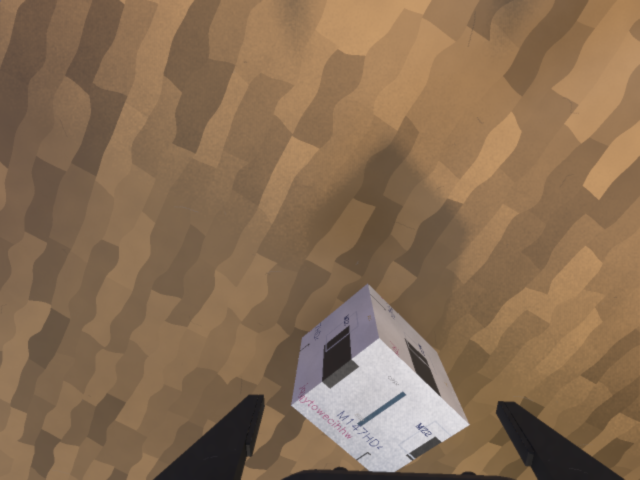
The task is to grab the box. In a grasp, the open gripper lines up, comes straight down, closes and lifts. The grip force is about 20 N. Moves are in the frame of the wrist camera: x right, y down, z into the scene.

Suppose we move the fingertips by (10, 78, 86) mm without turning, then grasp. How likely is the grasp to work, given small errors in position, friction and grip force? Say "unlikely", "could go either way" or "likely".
unlikely
